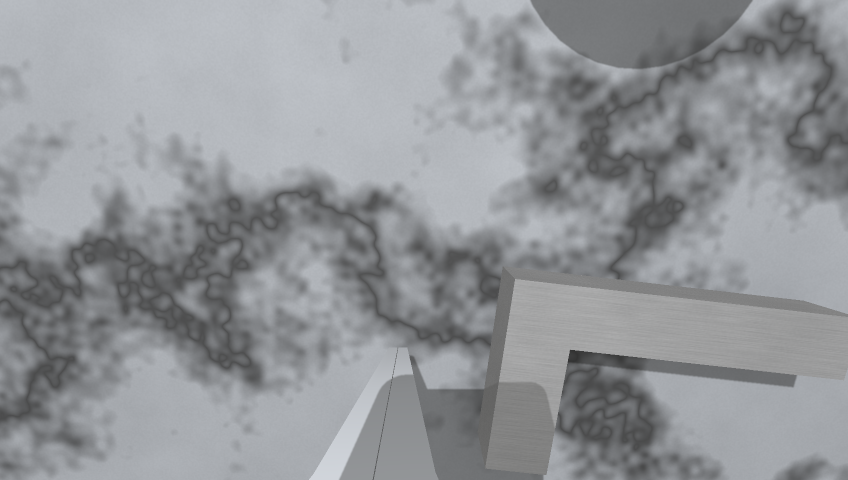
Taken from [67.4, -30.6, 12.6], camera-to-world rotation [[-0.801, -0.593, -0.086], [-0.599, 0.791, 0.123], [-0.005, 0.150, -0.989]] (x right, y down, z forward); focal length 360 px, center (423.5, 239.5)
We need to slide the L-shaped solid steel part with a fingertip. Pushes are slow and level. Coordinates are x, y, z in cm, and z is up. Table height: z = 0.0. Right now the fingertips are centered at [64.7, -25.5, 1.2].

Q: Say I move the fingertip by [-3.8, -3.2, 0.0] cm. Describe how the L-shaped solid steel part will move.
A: It slides along with almost no turn.

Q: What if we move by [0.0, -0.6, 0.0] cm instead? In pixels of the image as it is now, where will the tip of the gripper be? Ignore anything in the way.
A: [408, 345]

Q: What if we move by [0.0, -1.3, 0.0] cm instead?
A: [422, 327]

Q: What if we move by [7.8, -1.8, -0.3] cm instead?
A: [235, 172]

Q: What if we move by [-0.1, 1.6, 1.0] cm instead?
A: [368, 411]
